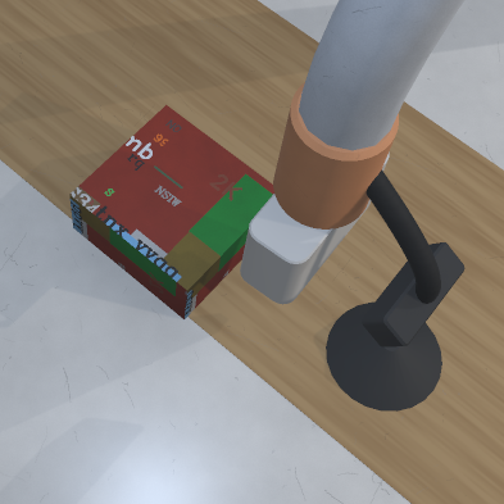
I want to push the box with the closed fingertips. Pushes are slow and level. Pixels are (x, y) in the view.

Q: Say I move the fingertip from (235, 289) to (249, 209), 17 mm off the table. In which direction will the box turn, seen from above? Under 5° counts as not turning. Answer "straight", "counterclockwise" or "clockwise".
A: counterclockwise
